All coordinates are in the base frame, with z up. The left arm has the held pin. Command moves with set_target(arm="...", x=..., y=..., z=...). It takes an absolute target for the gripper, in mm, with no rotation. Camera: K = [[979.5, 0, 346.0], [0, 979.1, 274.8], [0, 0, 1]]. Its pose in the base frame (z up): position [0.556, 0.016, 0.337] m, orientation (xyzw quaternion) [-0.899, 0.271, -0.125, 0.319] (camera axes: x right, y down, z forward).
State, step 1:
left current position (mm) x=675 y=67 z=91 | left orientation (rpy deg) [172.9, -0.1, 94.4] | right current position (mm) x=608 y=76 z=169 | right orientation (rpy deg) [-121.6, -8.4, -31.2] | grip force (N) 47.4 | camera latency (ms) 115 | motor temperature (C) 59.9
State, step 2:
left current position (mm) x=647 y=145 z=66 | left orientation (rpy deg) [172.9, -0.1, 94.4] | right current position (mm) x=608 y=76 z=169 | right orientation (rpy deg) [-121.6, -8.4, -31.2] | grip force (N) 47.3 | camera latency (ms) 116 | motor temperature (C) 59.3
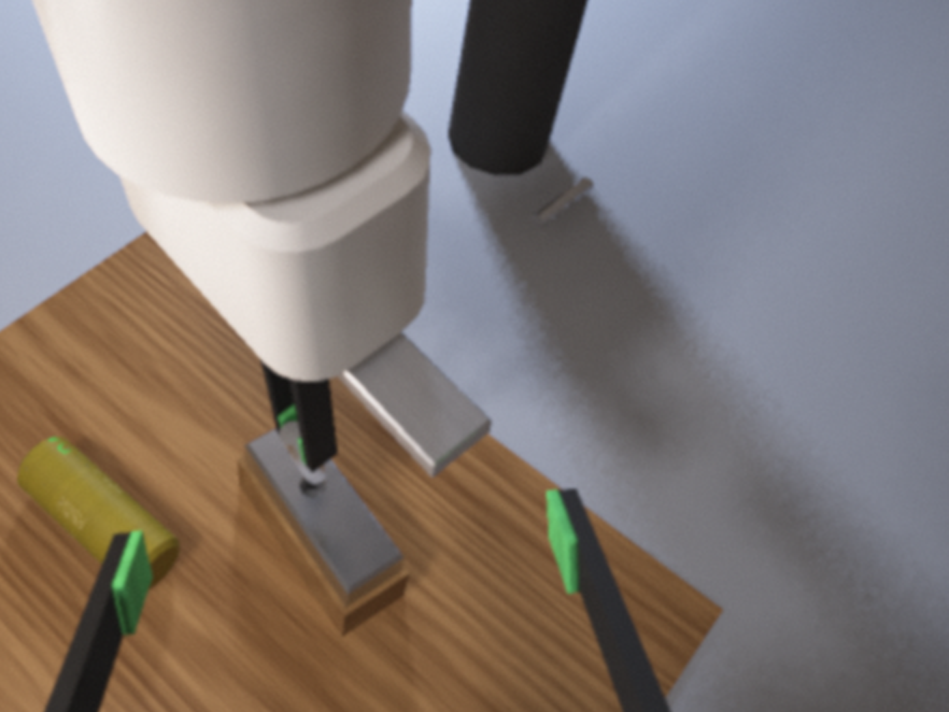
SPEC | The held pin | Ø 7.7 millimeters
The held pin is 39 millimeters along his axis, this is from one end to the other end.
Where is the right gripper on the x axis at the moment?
608
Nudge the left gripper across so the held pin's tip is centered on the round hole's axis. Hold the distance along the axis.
set_target(arm="left", x=646, y=145, z=66)
